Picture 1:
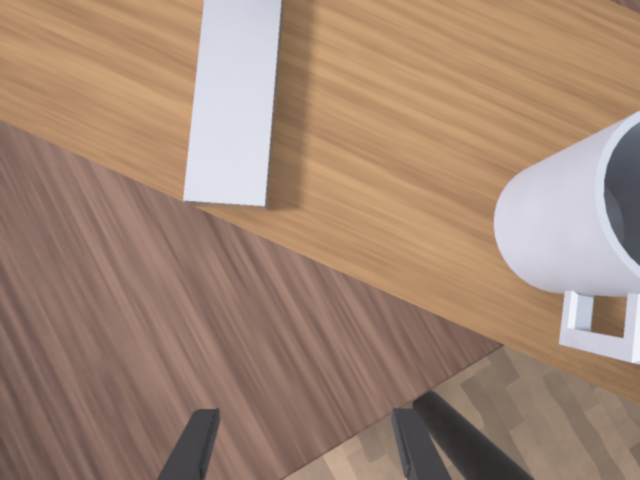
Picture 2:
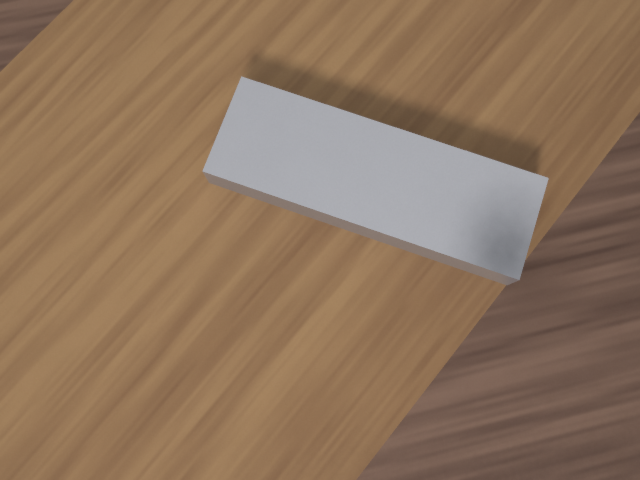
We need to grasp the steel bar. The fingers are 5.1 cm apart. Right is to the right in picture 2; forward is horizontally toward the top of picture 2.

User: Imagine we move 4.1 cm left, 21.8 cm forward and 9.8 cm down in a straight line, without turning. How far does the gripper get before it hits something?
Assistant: About 10.8 cm
